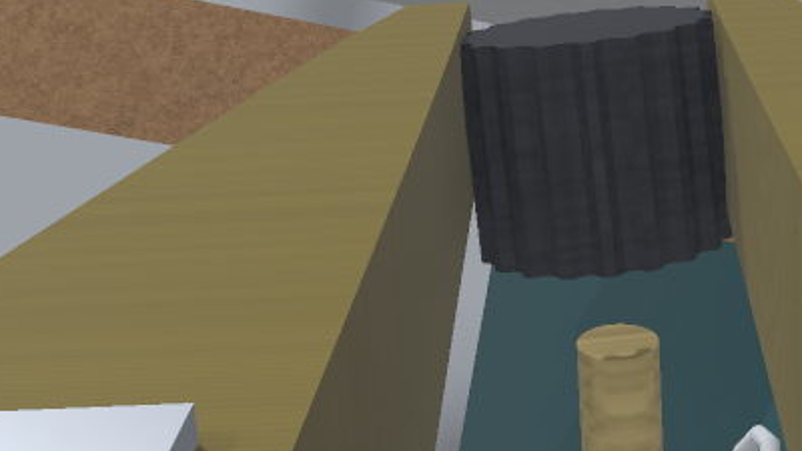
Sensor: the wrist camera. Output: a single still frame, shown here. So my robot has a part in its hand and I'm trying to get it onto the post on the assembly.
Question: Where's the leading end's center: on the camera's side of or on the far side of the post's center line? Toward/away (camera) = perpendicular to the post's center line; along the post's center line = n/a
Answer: camera's side
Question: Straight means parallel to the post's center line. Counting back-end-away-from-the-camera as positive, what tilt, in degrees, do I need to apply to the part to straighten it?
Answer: -6.4 degrees
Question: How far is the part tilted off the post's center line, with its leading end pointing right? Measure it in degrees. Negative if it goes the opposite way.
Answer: 3.5
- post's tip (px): (617,341)
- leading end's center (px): (606,240)
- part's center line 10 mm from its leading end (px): (594,127)
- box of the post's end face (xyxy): [576, 324, 658, 360]
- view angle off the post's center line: 64.6 degrees
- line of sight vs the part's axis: 74.8 degrees
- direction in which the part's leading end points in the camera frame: [0.11, 0.98, 0.14]
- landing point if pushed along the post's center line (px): (612,370)
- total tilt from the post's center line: 7.3 degrees
